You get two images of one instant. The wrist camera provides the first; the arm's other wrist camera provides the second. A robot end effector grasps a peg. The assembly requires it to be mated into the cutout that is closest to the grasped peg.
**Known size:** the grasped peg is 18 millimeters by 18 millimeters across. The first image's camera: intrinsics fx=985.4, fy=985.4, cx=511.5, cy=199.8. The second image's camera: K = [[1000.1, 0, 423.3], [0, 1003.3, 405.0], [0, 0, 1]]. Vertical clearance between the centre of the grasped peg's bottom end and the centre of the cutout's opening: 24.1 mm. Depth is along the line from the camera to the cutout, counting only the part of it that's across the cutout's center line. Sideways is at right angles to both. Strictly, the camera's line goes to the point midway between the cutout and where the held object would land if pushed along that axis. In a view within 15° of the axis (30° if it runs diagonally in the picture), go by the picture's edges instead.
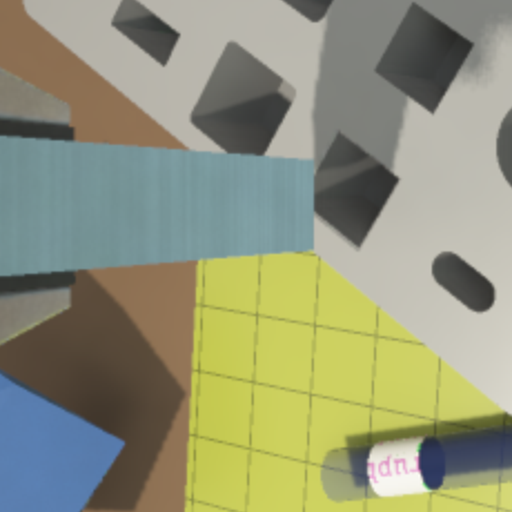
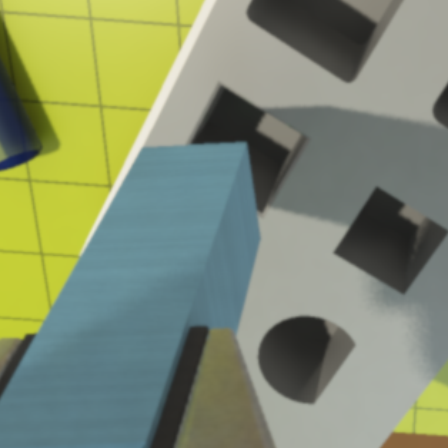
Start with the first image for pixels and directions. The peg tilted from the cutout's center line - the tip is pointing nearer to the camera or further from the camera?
further
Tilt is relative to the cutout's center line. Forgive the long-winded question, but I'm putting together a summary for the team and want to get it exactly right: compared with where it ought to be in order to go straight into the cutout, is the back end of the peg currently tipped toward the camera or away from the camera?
Toward
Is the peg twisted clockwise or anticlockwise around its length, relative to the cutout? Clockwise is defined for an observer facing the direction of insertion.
anticlockwise
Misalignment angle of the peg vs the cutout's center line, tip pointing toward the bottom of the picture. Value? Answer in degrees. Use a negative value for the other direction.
3
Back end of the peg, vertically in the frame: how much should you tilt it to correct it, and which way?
3°, down
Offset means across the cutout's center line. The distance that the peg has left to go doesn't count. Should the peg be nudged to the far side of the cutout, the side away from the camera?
No
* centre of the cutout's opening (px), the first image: [347, 189]
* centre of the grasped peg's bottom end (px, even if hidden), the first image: [277, 205]
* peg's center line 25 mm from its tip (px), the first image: [195, 205]
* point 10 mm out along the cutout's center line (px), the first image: [322, 191]
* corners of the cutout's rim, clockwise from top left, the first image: [337, 131], [398, 178], [357, 248], [298, 200]
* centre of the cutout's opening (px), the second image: [241, 152]
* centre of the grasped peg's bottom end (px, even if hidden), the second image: [203, 192]
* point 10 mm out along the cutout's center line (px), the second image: [232, 171]
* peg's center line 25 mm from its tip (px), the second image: [178, 258]
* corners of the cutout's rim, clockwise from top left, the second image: [220, 85], [307, 139], [262, 214], [178, 165]
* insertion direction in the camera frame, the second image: [0.03, -0.56, 0.83]
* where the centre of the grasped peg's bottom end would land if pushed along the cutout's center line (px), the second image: [229, 145]
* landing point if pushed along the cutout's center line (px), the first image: [342, 199]
